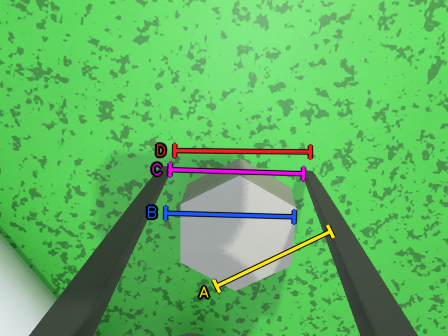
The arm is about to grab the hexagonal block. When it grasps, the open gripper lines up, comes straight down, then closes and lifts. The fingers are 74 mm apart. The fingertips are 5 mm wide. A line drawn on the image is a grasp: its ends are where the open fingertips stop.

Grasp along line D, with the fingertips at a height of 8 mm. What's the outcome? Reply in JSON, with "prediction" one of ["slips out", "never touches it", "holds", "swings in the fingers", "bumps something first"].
{"prediction": "never touches it"}
